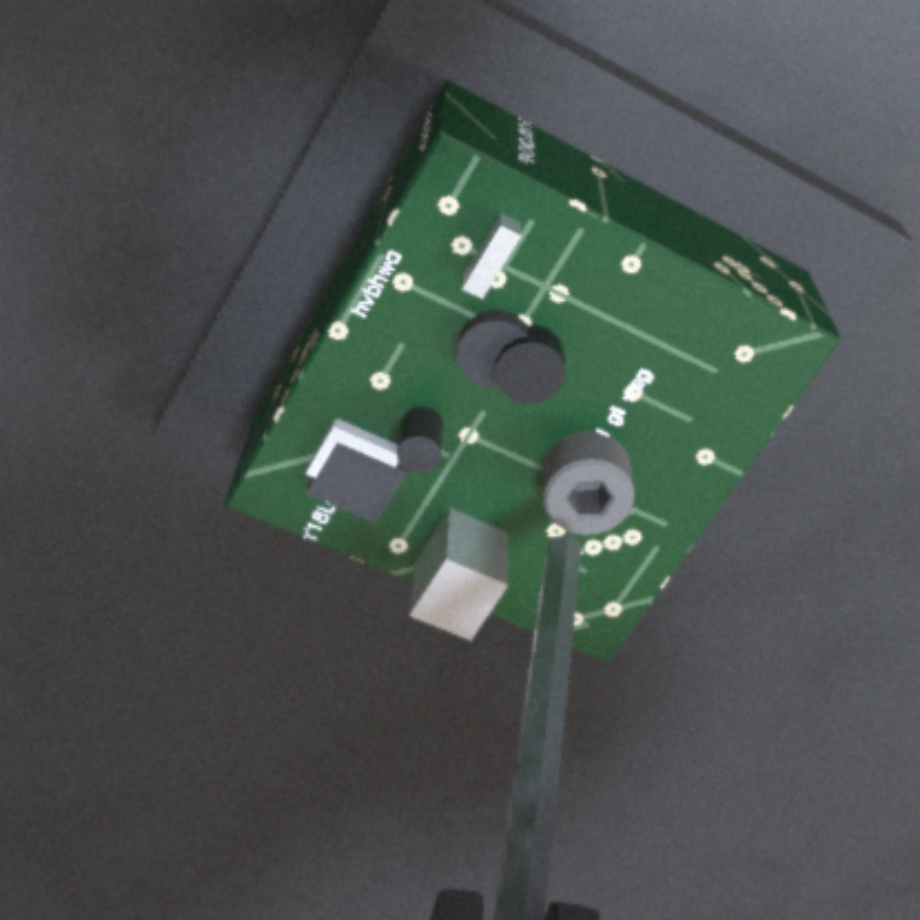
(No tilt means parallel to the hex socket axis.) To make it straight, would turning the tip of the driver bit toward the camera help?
Yes

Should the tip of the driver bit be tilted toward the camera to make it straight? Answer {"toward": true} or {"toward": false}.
{"toward": true}

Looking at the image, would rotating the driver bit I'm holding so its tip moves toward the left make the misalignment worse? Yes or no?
No

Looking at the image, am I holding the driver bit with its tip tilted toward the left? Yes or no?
No

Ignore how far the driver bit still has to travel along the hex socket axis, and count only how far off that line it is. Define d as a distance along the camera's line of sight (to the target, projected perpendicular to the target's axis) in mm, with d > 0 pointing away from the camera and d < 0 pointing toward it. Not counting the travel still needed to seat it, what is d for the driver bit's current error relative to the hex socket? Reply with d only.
3

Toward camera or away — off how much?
3 mm away from the camera.

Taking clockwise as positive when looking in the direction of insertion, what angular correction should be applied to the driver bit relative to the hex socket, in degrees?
15°

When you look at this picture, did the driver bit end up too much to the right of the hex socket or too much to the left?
left
